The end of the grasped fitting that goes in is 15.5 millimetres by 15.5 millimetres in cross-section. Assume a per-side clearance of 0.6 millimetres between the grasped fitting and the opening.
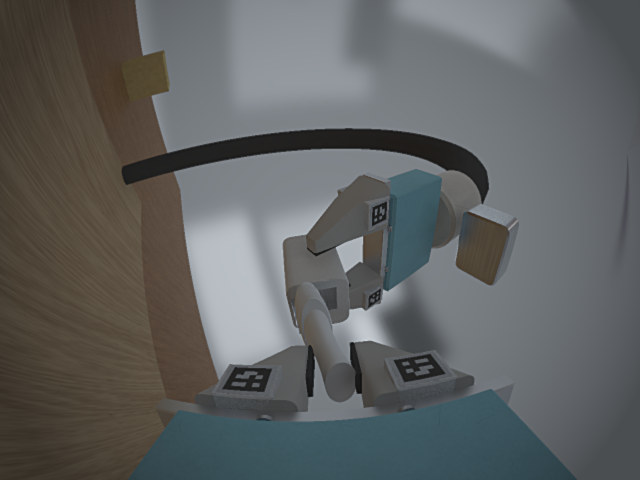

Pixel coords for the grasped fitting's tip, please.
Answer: [307, 307]
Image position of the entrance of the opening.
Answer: [321, 301]
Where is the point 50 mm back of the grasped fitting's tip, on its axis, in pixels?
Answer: [339, 378]
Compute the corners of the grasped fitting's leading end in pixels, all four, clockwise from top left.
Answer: [291, 299], [319, 292], [323, 315], [296, 322]
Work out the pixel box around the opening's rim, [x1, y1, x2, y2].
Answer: [303, 287, 337, 314]
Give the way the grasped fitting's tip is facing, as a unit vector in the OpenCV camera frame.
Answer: [-0.27, -0.30, 0.92]
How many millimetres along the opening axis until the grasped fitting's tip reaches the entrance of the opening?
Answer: 2.7 mm
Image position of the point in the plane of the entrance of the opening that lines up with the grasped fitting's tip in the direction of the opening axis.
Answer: [307, 304]
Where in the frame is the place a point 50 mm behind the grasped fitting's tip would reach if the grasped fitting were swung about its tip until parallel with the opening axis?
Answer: [323, 396]
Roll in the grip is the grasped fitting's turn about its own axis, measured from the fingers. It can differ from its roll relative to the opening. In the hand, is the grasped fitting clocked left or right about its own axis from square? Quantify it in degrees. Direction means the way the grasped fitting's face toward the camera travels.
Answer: left, 3 deg
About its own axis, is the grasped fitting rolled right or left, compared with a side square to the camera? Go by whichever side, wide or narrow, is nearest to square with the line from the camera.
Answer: right
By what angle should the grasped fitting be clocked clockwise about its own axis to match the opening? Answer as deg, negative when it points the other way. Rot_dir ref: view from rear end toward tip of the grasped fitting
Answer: 0
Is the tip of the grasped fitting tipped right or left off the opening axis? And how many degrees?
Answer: left, 8 deg
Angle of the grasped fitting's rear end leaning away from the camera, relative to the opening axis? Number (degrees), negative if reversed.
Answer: -12
